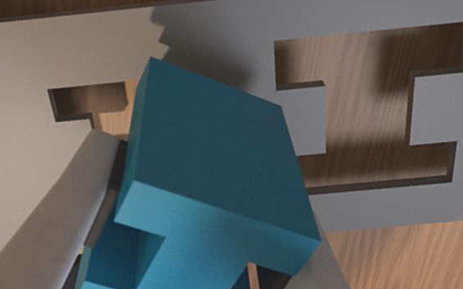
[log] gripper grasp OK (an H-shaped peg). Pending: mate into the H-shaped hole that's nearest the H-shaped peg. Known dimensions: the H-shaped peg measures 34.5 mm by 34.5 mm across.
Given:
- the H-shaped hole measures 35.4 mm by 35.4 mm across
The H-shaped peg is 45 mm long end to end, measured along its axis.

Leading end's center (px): [188, 136]
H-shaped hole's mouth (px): [124, 139]
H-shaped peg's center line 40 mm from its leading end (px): [190, 259]
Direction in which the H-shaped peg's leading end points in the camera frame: [-0.02, -0.49, 0.87]
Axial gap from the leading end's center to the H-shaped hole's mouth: 9.8 mm
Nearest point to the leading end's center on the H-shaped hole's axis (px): [119, 159]
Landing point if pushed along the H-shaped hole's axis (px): [189, 117]

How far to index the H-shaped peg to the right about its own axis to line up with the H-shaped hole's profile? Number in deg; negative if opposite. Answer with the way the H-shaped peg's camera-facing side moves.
-30

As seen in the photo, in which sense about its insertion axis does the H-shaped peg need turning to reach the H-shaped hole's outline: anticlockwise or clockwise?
anticlockwise

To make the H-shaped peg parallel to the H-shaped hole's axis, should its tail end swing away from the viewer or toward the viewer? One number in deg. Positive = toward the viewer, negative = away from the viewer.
4

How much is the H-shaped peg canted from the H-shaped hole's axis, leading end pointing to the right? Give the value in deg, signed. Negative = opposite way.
-1

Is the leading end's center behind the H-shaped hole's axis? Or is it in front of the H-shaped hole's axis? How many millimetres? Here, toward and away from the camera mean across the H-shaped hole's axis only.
In front, 9.4 mm

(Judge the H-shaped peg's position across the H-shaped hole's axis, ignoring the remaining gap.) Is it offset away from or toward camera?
Toward
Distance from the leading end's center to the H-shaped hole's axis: 19.3 mm
